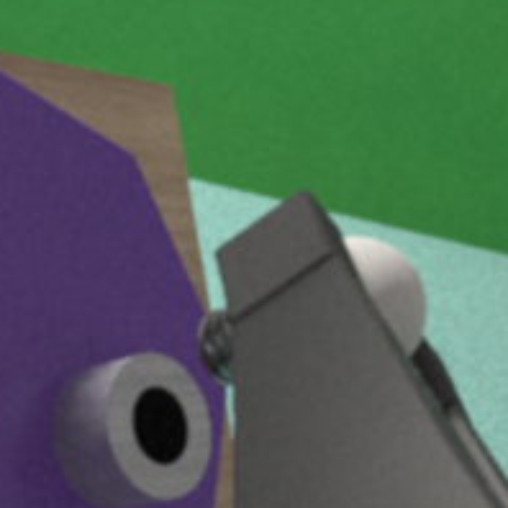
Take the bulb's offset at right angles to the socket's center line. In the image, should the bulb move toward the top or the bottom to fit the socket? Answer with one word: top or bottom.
bottom

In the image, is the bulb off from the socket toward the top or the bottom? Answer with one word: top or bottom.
top

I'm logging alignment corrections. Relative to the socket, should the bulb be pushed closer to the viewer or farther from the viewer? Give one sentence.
It should be pushed farther from the viewer.
